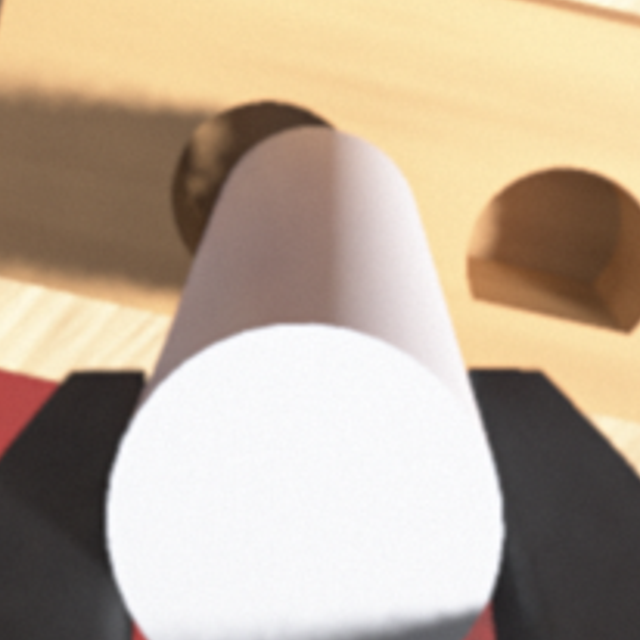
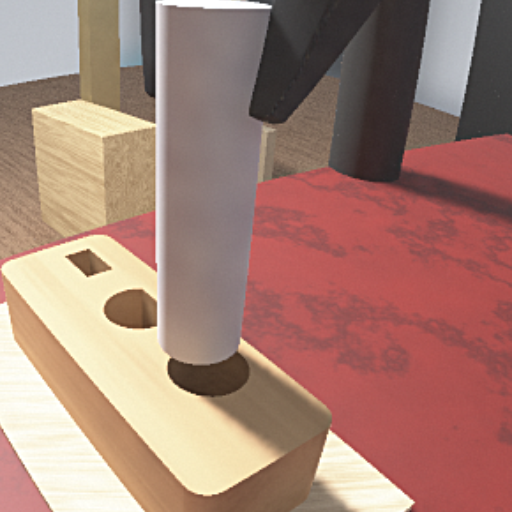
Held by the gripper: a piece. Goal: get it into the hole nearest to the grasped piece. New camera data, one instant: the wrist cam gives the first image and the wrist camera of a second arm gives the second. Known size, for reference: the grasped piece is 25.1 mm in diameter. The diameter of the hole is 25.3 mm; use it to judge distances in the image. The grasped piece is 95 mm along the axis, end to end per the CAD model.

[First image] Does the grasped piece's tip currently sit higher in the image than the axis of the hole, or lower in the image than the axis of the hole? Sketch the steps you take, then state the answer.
Tip at [316, 227], hole at [267, 196]
Gap along the axis ≈ 7.7 mm
Pushed straight in, it lands at [315, 213]
Its miss has a component of 16.6 px toward the bottom of the picture
Scale that way ≈ 7.64 px/mm
Offset = 16.6 / 7.64 = 2.2 mm
Answer: Lower

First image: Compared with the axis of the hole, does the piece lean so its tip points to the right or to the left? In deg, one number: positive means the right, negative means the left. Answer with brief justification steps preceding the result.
Tip at [316, 227]
50 mm back along its center line: [311, 333]
If it were straight, that would be at [327, 357]
The difference has a component of 15.9 px to the left
At about 10.77 px/mm, that's 15.9 / 10.77 = 1.5 mm
Its back end leans asin(1.5 / 50) = 2° that way, so its tip points to the right
Answer: 2

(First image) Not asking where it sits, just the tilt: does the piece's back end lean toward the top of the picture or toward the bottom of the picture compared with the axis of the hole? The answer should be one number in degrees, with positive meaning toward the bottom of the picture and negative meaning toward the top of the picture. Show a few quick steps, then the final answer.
Tip at [316, 227]
50 mm back along its center line: [311, 333]
If it were straight, that would be at [327, 357]
The difference has a component of 23.3 px toward the top of the picture
At about 10.64 px/mm, that's 23.3 / 10.64 = 2.2 mm
Its back end leans asin(2.2 / 50) = 3° that way, so its tip points toward the bottom of the picture
Answer: -3
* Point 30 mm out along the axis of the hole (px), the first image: [265, 256]
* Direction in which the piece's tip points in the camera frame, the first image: [0.04, 0.01, 1.00]
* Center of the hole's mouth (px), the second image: [208, 368]
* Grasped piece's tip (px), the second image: [198, 336]
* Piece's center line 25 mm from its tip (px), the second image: [202, 266]
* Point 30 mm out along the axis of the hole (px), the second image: [214, 283]
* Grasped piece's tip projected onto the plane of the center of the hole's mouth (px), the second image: [197, 356]

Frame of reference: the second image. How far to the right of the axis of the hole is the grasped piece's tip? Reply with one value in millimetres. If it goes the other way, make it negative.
-3.5

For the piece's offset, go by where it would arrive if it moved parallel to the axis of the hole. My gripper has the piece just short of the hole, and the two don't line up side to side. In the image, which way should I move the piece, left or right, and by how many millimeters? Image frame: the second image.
Right, 3.5 mm

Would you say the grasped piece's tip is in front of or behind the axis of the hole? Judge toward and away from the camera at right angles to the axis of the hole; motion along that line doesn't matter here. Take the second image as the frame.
Behind
